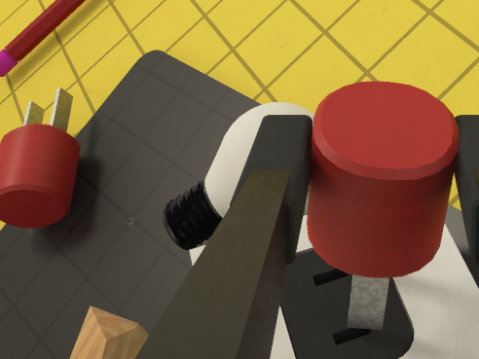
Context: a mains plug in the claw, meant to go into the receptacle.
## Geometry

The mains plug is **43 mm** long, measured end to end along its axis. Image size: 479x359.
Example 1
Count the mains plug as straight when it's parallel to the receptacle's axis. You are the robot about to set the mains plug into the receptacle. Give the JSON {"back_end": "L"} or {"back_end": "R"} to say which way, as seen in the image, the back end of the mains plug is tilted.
{"back_end": "R"}

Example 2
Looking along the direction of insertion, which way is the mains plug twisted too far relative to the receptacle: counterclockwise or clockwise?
clockwise

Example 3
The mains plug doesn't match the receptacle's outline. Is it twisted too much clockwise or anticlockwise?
clockwise

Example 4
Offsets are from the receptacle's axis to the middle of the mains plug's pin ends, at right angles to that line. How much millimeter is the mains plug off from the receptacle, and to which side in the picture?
4.5 mm to the right

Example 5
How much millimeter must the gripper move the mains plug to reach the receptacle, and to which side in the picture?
4.5 mm to the left

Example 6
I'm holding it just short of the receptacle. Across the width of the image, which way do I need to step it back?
To the left.

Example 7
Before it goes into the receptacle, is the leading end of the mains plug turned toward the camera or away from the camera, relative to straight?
toward

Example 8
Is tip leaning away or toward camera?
toward

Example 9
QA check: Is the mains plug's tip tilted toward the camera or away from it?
The tip is tilted 6° toward the camera.
